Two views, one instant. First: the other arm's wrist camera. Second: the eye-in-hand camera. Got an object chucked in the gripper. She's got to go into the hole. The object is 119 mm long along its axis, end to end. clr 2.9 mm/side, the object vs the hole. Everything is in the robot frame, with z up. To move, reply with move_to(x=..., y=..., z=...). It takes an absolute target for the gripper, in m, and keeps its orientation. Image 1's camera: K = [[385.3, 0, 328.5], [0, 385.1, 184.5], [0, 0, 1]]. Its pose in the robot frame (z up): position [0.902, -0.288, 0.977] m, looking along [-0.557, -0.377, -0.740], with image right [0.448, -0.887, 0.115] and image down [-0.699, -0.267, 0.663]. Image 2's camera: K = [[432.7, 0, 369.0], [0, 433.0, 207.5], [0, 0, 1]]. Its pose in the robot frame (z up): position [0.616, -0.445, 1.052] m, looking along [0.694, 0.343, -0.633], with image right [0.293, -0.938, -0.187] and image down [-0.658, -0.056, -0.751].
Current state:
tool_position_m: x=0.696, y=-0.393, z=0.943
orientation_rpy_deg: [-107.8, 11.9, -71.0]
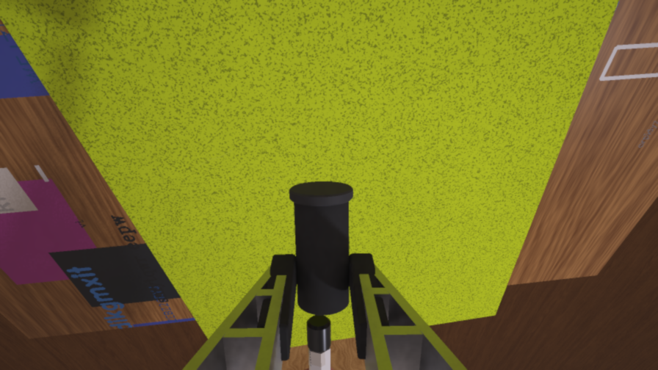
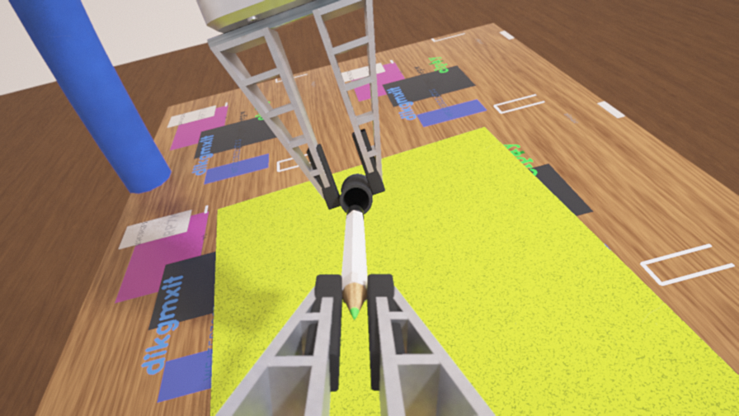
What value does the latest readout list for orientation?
[-107.8, 11.9, -71.0]
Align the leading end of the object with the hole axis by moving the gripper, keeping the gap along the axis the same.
move_to(x=0.699, y=-0.393, z=0.947)
